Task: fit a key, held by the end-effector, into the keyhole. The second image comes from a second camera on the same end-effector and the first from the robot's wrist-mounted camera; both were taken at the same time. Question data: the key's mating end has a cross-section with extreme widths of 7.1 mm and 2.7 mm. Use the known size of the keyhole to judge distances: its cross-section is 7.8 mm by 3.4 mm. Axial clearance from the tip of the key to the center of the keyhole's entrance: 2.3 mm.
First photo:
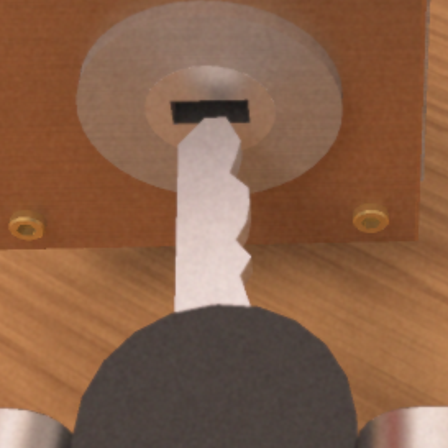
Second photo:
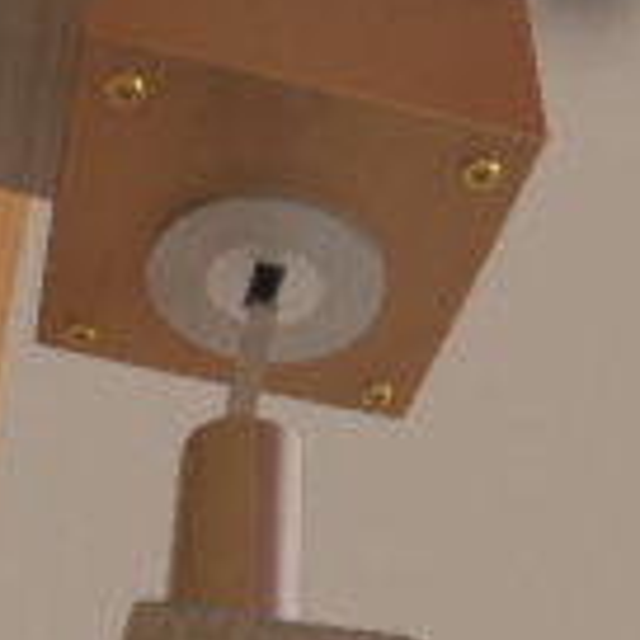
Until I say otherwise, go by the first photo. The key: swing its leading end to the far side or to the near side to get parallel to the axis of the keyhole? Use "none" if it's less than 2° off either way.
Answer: far side
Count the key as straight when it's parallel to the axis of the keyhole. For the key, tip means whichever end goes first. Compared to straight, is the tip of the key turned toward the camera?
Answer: Yes
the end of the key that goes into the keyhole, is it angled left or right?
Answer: left
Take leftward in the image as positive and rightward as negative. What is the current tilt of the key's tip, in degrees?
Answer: 4.2°
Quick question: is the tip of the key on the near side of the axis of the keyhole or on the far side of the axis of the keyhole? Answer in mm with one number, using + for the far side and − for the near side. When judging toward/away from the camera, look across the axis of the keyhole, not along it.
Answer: -0.4
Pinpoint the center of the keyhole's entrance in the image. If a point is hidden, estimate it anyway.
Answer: [210, 111]
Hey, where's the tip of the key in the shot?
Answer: [216, 126]
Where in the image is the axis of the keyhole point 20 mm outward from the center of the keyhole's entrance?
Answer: [194, 275]
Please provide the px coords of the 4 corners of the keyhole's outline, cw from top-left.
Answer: [169, 100], [248, 99], [250, 122], [173, 124]
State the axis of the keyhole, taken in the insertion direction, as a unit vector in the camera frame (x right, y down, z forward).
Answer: [-0.03, -0.67, 0.74]
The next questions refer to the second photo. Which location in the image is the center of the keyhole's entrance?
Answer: [263, 287]
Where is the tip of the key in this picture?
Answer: [263, 306]
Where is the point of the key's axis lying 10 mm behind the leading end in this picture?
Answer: [247, 377]
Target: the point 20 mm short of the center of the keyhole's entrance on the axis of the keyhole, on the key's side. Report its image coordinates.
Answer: [249, 430]
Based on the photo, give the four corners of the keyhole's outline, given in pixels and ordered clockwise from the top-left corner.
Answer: [256, 260], [287, 266], [271, 312], [241, 306]
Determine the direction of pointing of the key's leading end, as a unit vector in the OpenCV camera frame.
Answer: [0.12, -0.68, 0.72]
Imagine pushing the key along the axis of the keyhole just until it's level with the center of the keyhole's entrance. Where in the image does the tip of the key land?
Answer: [264, 291]
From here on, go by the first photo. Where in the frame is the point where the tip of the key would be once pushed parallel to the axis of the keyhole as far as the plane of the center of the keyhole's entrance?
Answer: [217, 109]
